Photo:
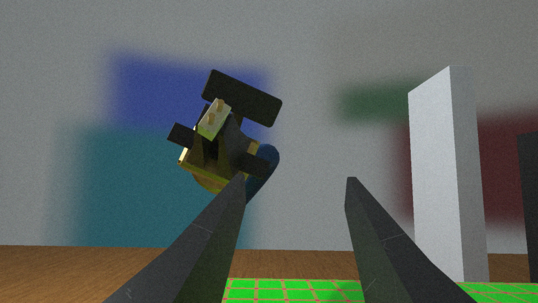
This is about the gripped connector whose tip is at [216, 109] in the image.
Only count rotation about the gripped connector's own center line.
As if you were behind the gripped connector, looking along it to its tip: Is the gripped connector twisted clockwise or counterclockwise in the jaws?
counterclockwise
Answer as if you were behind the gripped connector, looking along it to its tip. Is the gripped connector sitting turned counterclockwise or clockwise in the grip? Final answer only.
counterclockwise
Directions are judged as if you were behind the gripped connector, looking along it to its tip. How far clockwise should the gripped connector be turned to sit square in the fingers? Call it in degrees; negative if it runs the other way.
8
